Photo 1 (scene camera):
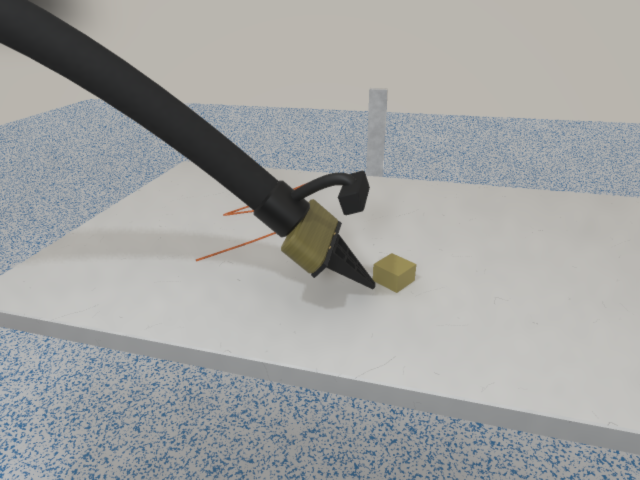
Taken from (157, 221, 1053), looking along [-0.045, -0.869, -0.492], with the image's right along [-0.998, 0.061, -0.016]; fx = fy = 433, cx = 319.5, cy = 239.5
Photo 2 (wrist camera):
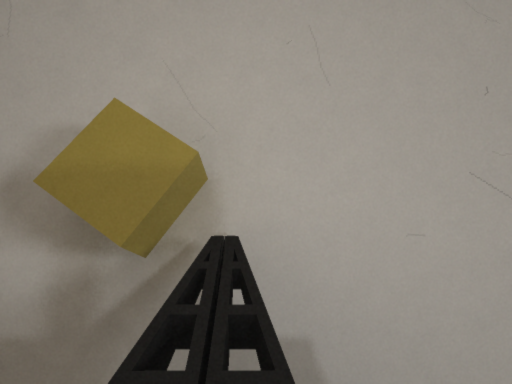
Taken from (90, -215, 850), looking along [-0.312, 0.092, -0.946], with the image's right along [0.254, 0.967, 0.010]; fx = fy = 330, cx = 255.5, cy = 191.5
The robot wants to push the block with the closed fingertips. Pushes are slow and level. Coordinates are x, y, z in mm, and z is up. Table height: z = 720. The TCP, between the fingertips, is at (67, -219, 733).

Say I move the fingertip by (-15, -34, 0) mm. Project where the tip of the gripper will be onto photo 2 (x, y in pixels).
(123, 223)

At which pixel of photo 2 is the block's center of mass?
(130, 180)

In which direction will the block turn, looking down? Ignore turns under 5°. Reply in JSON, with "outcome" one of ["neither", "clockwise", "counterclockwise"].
{"outcome": "clockwise"}
